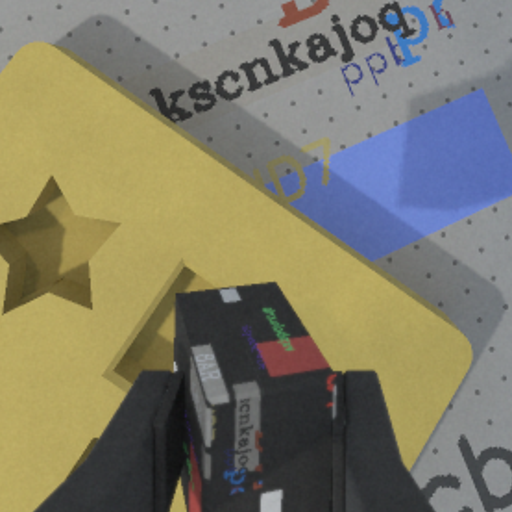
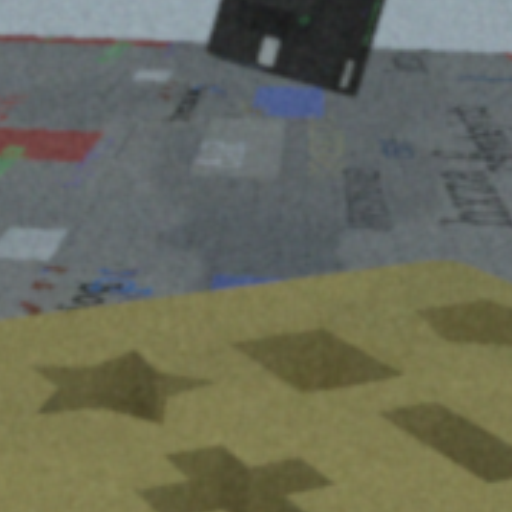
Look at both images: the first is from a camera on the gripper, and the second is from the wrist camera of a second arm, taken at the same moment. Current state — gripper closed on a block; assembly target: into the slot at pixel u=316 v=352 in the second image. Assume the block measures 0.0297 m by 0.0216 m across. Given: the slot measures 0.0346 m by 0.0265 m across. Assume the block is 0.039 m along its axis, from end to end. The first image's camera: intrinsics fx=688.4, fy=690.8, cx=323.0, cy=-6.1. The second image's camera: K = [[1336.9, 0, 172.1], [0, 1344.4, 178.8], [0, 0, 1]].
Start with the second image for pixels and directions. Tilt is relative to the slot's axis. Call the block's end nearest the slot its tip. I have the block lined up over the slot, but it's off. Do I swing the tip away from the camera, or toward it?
Away from the camera.
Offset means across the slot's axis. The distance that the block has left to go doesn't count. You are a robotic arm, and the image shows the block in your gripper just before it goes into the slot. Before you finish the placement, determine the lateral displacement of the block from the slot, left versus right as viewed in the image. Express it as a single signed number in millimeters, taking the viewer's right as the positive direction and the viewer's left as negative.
-10.6 mm
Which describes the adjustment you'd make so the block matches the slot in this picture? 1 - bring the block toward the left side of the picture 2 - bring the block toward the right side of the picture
2
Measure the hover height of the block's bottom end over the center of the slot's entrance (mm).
57.7 mm
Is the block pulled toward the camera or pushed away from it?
pushed
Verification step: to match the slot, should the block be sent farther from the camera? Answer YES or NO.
NO
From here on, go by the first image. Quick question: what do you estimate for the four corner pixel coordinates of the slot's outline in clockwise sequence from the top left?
[184, 267], [257, 318], [187, 426], [111, 373]
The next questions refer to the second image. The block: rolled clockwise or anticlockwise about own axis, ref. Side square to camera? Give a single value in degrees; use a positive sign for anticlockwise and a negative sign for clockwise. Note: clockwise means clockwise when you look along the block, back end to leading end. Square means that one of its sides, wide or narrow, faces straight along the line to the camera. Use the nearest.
-22
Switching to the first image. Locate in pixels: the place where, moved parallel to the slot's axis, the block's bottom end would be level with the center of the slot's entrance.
[231, 283]
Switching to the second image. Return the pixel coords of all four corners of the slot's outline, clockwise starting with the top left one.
[225, 335], [323, 320], [412, 370], [307, 389]
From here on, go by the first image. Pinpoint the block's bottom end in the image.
[224, 354]
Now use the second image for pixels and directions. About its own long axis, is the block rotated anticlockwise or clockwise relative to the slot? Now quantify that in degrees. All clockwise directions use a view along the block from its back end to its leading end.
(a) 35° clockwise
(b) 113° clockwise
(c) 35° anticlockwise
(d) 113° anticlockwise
c
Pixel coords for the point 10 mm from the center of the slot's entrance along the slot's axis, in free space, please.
[318, 309]
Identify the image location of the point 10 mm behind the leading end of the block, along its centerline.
[293, 33]
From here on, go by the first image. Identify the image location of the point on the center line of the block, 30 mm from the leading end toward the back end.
[258, 444]
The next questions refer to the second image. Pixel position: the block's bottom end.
[281, 77]
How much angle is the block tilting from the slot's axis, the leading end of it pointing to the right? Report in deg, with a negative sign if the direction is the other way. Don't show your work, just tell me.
-14
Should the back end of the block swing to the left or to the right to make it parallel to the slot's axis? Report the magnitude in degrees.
Left, 14°
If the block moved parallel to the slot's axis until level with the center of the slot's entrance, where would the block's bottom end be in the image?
[270, 321]
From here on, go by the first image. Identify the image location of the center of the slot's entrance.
[185, 345]
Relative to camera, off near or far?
Near
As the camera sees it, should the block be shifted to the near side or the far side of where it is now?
the far side
